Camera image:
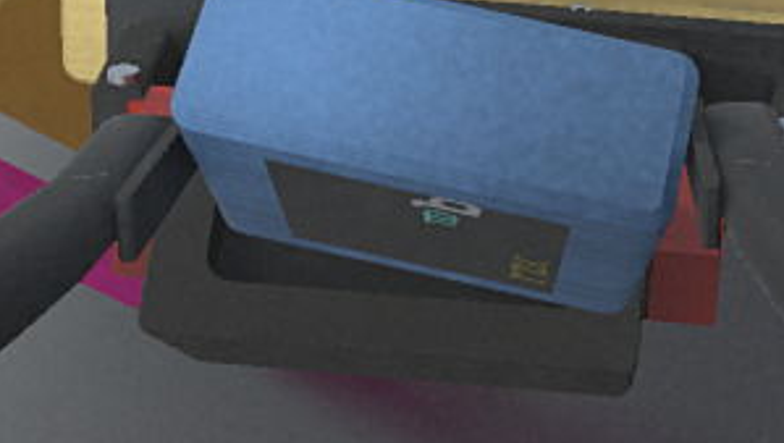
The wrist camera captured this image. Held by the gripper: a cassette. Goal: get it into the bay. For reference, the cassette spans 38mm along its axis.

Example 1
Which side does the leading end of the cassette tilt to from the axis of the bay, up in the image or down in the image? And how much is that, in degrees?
down, 3°
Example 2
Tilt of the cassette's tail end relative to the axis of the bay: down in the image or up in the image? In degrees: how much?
up, 3°
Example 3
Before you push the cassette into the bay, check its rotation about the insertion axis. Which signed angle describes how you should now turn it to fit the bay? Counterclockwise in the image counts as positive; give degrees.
+7°
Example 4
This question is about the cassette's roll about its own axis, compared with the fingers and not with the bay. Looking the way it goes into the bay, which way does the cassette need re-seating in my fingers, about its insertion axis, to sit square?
Counterclockwise
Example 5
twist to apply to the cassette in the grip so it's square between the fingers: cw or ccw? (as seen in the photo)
ccw
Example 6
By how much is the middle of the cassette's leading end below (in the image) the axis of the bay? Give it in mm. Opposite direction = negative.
2.2
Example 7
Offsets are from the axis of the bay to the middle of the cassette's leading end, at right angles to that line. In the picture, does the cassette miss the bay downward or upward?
It misses downward in the picture.
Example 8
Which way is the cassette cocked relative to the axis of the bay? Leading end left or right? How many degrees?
left, 5°
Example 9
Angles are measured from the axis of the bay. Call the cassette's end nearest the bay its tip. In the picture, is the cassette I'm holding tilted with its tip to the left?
Yes
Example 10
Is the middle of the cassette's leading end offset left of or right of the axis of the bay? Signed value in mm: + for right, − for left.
6.6
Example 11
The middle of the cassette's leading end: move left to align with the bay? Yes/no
yes
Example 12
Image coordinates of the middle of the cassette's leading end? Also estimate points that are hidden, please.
(441, 201)
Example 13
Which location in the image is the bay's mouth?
(402, 219)
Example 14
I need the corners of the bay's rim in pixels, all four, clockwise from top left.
(228, 131), (596, 161), (583, 310), (201, 278)
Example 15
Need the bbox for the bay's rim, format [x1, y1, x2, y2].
[201, 131, 596, 310]
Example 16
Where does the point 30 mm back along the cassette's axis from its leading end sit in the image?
(440, 113)
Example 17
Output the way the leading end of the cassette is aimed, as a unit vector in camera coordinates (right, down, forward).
[-0.09, 0.42, 0.90]
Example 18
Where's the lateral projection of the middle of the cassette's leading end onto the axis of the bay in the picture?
(382, 181)
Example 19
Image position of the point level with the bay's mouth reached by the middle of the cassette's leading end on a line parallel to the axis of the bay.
(455, 237)
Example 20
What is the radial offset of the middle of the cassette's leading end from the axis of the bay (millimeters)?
6.9 mm
